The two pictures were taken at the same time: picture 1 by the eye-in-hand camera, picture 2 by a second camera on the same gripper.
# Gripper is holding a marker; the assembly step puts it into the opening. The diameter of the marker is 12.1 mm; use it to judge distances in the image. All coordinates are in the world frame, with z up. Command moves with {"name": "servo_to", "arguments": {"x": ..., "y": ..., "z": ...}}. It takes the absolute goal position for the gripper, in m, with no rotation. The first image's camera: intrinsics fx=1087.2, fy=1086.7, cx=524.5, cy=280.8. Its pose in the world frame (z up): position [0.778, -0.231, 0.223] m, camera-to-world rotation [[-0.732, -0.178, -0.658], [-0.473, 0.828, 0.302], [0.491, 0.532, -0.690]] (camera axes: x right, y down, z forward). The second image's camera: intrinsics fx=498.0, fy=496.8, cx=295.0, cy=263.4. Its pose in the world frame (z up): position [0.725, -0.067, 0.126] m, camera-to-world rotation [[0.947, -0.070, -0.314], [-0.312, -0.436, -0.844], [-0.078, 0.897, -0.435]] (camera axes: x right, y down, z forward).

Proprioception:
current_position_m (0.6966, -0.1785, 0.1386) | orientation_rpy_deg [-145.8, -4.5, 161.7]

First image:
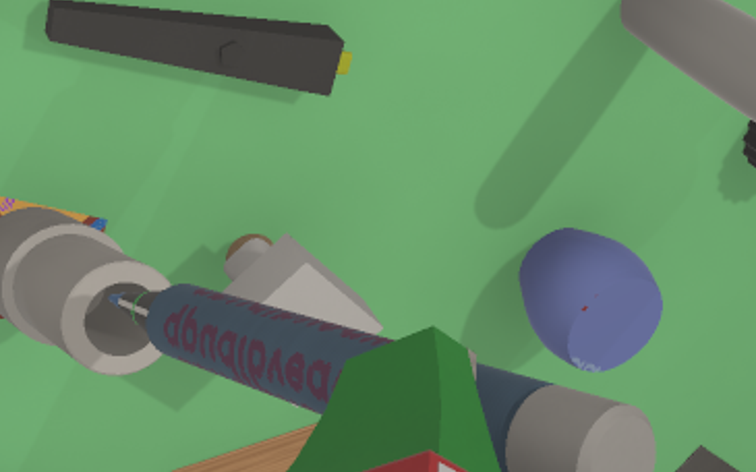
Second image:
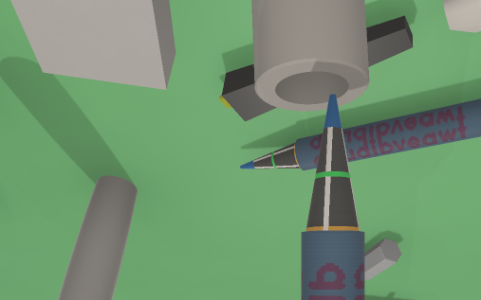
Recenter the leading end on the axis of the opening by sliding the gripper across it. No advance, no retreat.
{"name": "servo_to", "arguments": {"x": 0.6935, "y": -0.1752, "z": 0.1399}}

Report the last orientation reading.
[-145.8, -4.5, 161.7]
